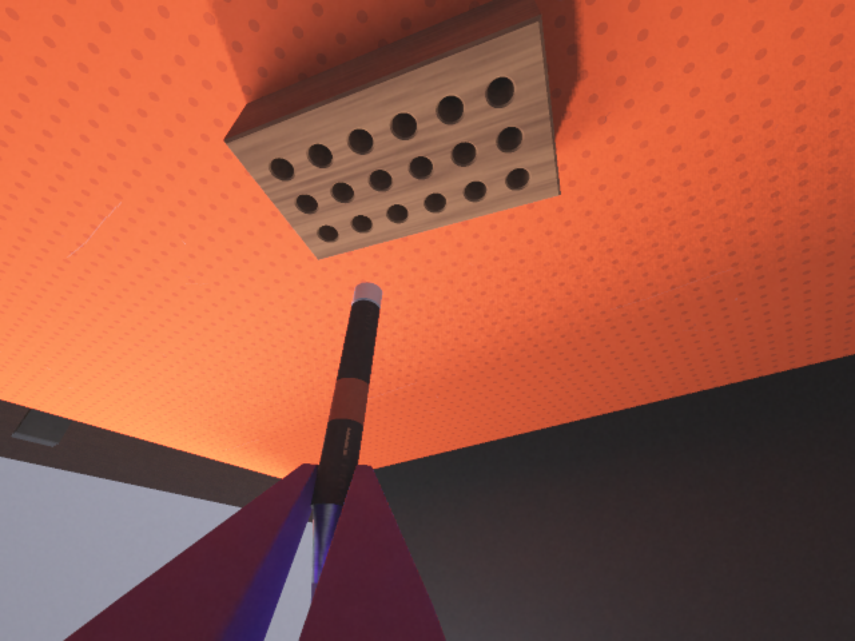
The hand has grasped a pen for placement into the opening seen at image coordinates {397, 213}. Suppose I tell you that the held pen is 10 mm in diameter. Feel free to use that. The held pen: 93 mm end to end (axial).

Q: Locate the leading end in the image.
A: x=369, y=289
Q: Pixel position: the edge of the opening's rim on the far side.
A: x=396, y=222
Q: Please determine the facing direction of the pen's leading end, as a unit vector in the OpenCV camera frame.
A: [0.03, -0.78, 0.63]
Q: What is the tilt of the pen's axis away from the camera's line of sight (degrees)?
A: 49 deg
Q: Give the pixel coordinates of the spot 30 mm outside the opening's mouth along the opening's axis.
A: x=393, y=255
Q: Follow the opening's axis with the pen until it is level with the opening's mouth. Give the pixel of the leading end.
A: x=384, y=181
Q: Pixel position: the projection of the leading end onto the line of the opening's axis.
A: x=387, y=320
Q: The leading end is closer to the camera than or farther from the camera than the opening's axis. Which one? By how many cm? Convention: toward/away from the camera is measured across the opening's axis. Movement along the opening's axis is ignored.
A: closer, 1.72 cm
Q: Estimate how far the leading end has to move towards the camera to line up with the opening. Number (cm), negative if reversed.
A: -1.72
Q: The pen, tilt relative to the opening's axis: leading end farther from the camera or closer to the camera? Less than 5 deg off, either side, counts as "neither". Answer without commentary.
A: neither
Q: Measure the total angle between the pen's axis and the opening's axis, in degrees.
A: 1 deg
